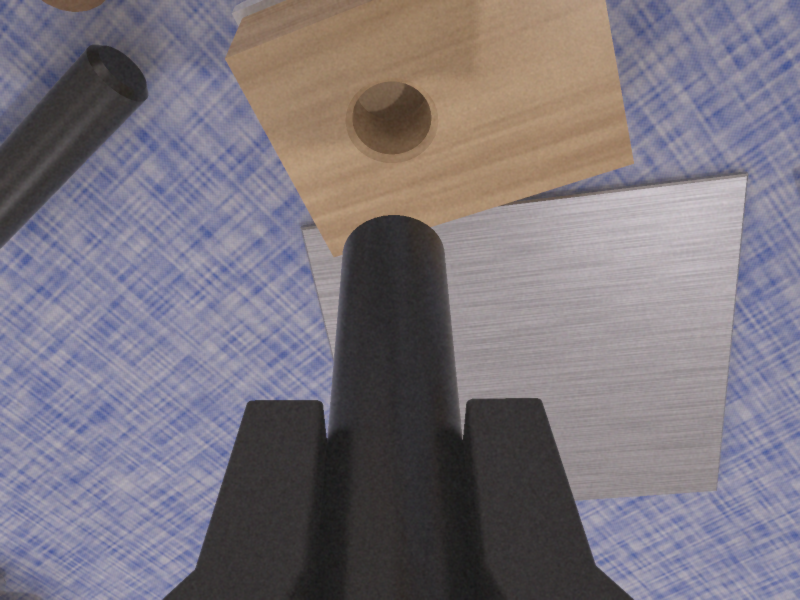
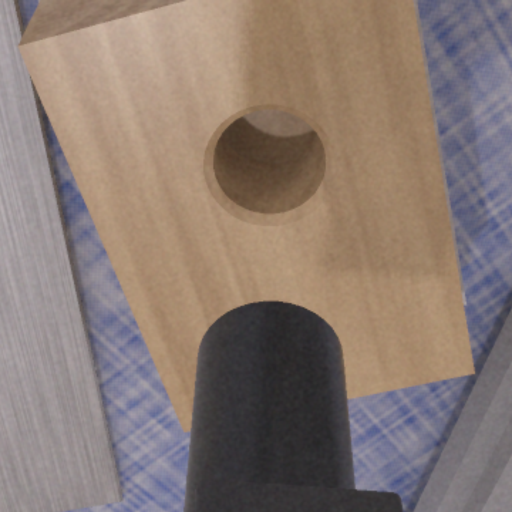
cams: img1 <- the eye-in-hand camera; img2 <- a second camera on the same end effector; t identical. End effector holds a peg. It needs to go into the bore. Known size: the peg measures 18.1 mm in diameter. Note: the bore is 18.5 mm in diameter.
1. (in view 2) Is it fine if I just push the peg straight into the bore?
Yes. It's lined up and straight, so slide it straight in.
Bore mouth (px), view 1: (391, 122)
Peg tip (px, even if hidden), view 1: (393, 250)
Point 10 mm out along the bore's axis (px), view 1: (392, 143)
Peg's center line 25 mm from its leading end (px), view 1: (394, 349)
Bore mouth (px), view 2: (269, 168)
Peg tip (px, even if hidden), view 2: (270, 352)
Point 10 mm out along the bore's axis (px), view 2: (269, 198)
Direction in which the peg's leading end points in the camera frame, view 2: [-0.01, -0.66, 0.75]
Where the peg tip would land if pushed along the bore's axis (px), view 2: (269, 167)
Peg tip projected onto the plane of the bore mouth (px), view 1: (391, 122)
